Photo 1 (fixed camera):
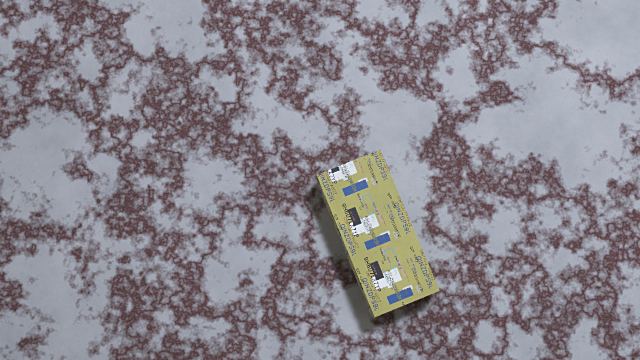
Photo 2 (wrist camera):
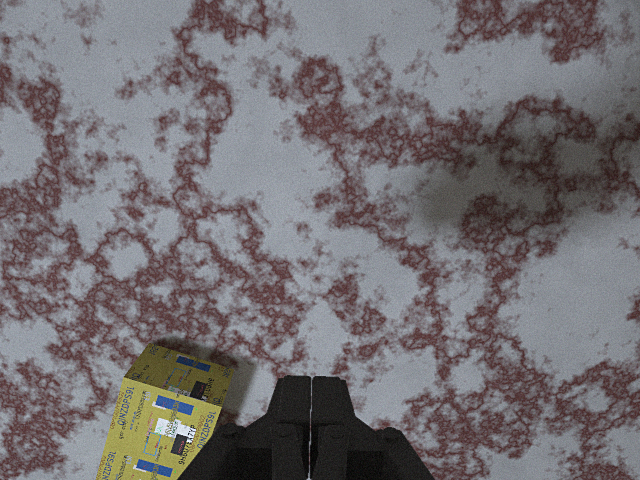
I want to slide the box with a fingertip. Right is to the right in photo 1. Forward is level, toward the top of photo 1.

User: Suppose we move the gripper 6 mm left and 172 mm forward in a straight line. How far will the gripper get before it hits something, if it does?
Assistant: All the way
